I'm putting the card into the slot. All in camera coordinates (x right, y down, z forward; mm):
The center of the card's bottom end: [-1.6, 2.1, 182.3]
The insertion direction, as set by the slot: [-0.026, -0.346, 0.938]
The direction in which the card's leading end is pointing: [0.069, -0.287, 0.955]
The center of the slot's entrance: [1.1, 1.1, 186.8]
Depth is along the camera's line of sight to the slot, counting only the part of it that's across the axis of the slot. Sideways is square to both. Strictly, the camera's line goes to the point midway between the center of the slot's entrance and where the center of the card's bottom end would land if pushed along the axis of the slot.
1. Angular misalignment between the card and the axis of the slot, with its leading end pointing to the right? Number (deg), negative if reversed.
5.2
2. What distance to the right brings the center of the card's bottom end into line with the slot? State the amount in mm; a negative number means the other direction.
2.7
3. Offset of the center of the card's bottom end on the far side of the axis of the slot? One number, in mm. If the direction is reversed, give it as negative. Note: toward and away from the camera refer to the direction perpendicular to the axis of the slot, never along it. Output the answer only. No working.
-0.9
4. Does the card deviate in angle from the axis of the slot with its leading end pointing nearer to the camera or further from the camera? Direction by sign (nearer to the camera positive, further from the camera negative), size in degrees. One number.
-3.8
